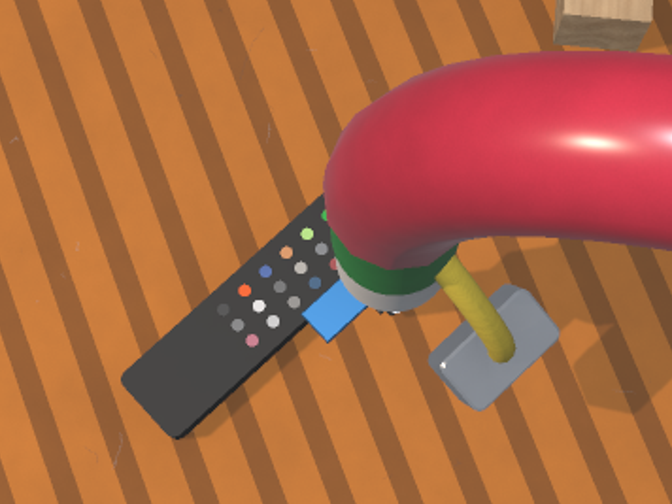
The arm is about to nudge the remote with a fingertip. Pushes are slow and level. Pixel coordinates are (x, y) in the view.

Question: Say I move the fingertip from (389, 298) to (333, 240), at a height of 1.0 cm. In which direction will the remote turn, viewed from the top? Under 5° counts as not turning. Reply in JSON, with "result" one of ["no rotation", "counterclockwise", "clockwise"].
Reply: {"result": "counterclockwise"}
